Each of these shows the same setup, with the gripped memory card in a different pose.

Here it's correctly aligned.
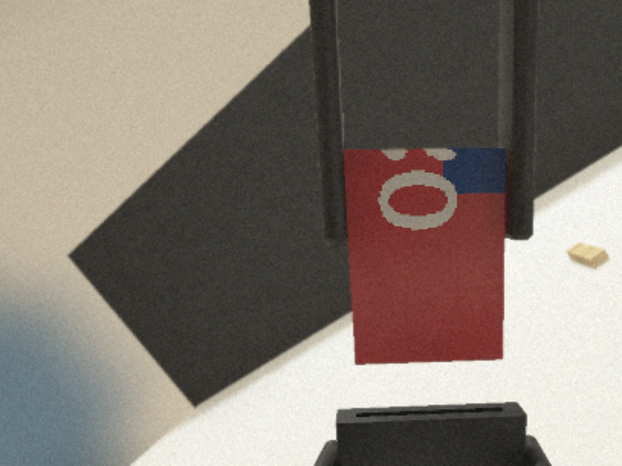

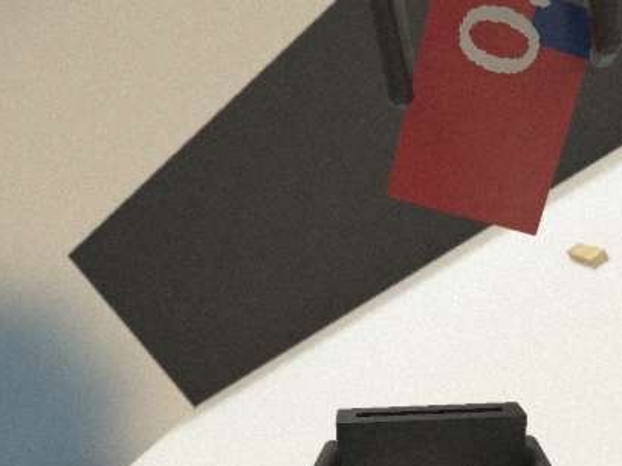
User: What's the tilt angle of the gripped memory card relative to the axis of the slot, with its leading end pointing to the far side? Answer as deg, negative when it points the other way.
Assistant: -0.7
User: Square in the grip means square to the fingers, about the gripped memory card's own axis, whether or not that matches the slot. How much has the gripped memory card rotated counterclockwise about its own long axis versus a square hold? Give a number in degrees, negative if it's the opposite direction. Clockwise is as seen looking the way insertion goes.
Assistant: 11.9

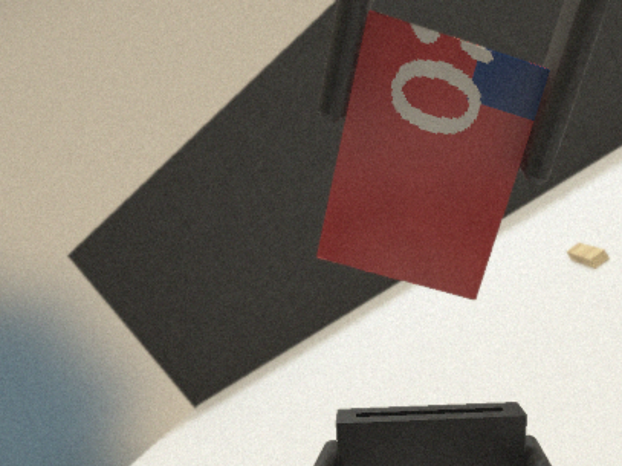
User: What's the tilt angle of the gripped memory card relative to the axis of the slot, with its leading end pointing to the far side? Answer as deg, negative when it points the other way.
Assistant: 11.3
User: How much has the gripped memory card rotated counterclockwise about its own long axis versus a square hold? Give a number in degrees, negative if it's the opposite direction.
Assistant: 0.0

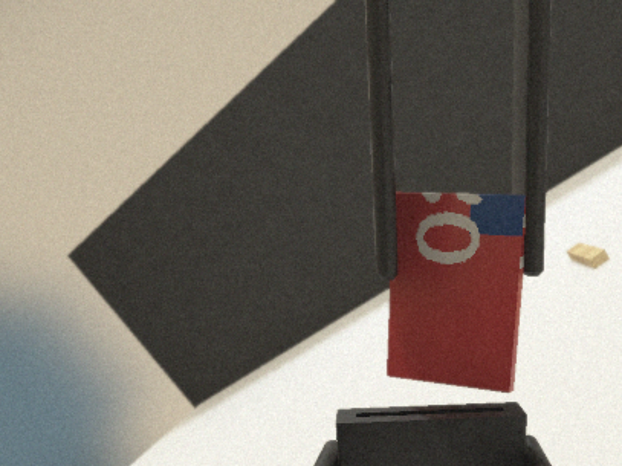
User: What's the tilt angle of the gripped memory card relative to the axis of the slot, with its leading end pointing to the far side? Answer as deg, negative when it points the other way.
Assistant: -3.6
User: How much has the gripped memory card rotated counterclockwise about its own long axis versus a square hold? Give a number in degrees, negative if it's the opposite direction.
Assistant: -31.3

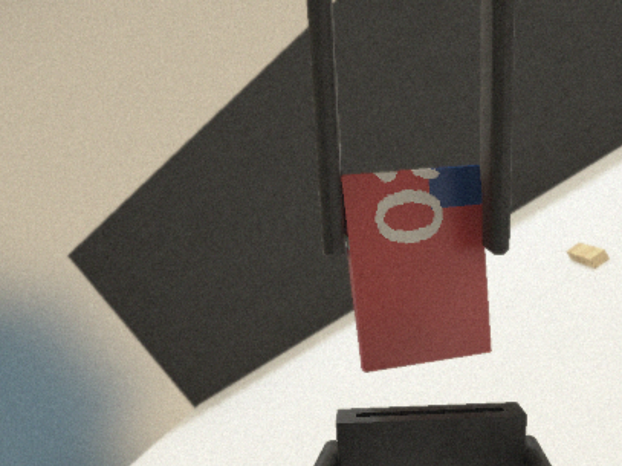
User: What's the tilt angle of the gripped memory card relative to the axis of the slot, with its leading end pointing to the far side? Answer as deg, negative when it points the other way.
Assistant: 0.1
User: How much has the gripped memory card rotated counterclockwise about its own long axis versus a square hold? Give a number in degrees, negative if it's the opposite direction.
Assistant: 15.6

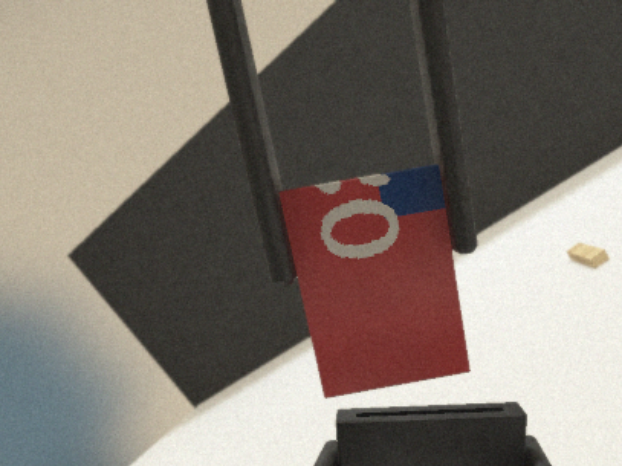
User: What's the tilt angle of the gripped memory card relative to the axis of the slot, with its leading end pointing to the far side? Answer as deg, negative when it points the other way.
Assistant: 0.2
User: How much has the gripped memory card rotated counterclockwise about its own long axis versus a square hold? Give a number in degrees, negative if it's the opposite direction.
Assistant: 0.0

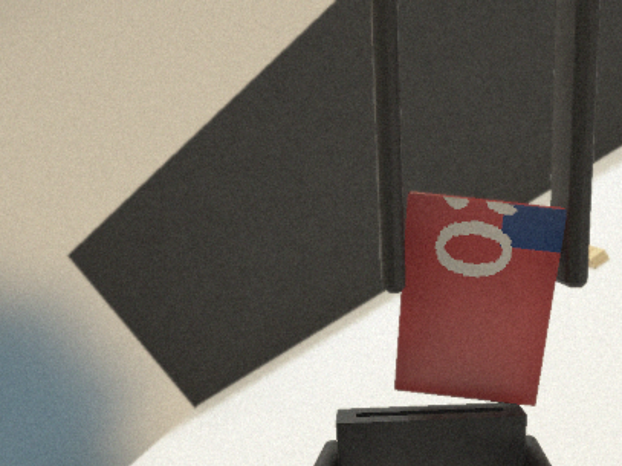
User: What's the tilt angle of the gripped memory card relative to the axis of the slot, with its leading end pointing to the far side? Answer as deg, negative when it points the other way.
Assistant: 8.0
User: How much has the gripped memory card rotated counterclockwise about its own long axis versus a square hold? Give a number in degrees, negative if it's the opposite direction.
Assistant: -9.8

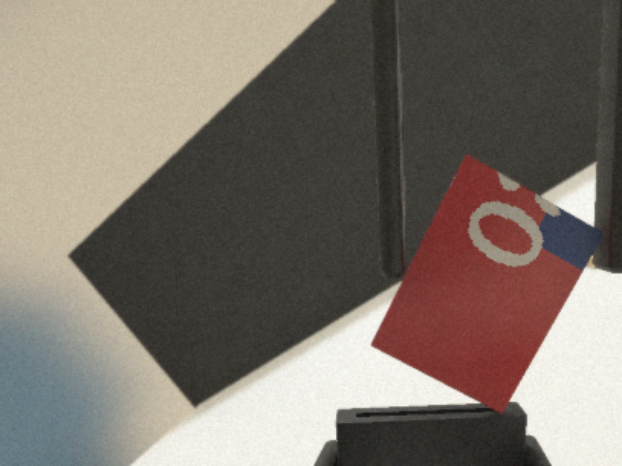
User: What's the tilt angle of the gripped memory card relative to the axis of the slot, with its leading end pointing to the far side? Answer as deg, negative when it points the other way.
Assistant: -1.8
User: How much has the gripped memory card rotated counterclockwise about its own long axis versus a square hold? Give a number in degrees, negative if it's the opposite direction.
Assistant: 0.5
